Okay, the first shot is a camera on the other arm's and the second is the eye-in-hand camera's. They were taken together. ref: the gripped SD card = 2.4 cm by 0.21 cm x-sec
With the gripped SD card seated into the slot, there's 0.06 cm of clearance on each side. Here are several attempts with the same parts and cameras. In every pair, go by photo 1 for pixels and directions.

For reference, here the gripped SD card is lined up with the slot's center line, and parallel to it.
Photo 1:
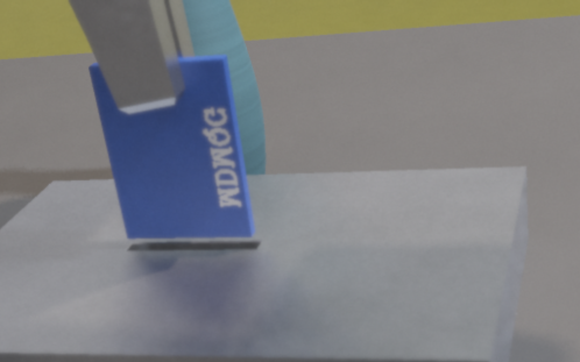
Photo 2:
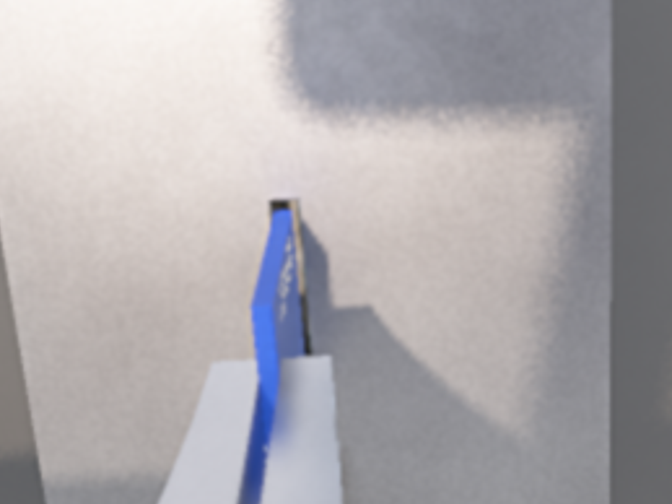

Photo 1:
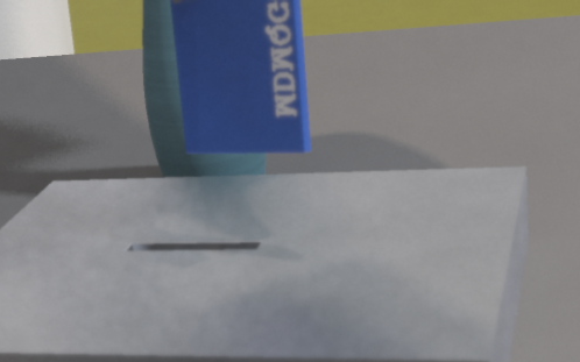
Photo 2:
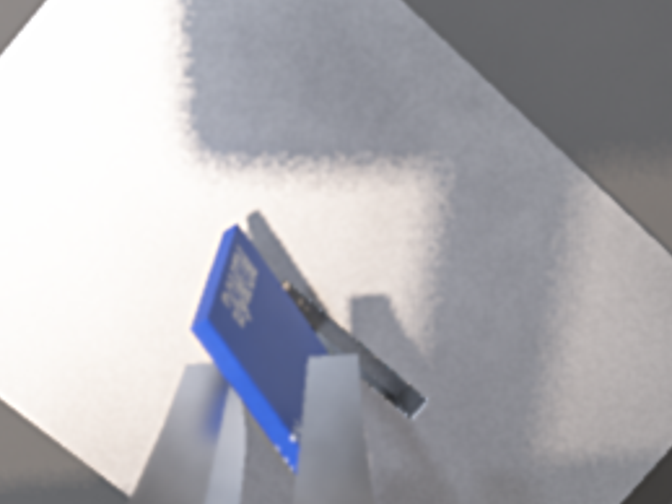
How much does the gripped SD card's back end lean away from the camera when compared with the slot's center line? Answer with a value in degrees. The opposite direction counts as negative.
13
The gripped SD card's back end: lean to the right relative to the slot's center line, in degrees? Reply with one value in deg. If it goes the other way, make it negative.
4
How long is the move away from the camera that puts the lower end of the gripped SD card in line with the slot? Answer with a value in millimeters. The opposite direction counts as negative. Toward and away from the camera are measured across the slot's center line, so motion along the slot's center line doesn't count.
5
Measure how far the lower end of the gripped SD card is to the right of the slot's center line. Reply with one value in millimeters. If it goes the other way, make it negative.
12
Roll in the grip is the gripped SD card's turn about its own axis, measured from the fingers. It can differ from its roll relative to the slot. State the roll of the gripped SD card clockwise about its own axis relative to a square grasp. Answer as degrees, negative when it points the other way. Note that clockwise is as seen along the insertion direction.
-29
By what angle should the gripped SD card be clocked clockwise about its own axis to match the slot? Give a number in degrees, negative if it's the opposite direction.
-15
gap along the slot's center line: 18 mm

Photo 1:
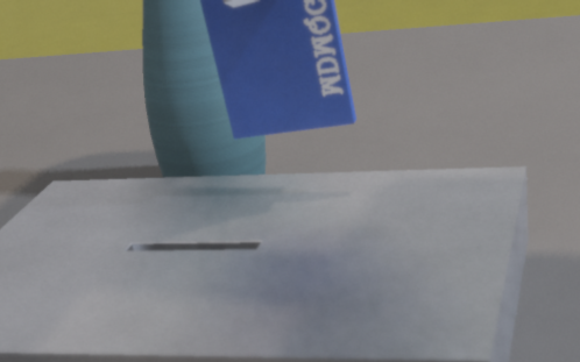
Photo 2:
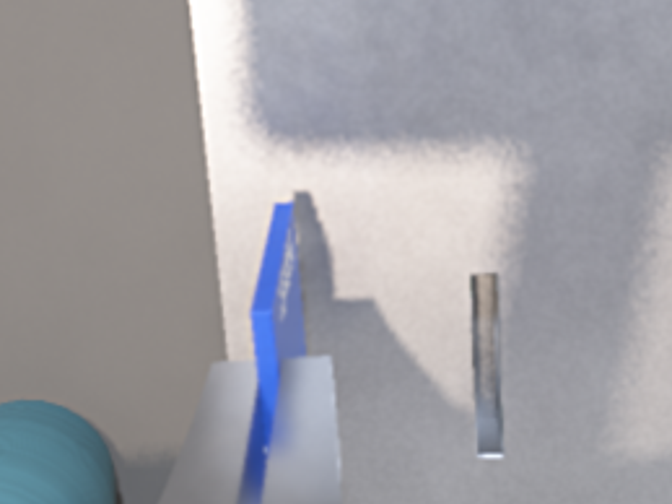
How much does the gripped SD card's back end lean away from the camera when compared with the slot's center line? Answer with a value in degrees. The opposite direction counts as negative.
2
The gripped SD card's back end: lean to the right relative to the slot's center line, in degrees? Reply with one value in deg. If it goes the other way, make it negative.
-4
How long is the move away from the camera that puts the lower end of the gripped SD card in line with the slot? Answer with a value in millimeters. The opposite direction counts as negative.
-17
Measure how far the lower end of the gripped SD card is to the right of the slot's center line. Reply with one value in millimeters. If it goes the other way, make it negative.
22
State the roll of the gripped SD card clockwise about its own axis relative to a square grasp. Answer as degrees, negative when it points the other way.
0
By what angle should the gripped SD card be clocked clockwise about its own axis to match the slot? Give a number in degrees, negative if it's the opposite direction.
0
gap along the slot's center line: 13 mm

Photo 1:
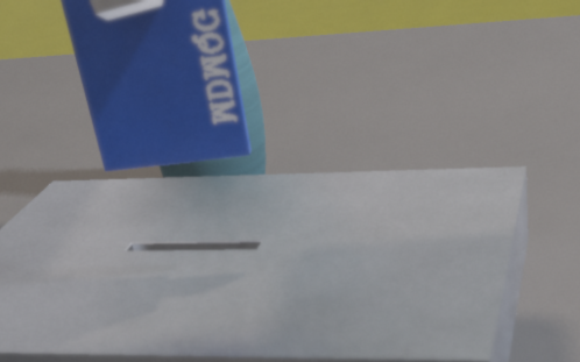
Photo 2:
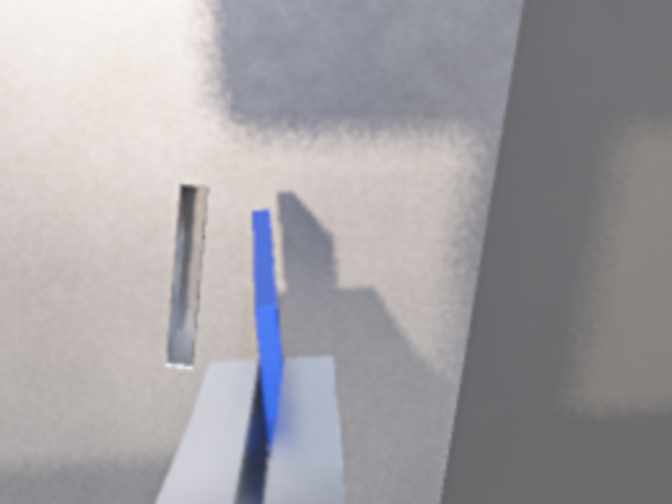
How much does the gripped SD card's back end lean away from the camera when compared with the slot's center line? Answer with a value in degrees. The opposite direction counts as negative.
-3
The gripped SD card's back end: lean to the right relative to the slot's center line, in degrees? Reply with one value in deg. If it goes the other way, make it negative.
-1
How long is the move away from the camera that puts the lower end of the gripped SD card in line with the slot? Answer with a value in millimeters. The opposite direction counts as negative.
13
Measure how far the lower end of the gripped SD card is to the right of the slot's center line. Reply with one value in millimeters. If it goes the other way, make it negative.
0
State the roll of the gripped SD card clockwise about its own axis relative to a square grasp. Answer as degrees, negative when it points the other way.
0
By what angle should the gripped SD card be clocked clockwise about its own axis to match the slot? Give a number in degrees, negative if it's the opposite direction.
11
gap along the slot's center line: 21 mm
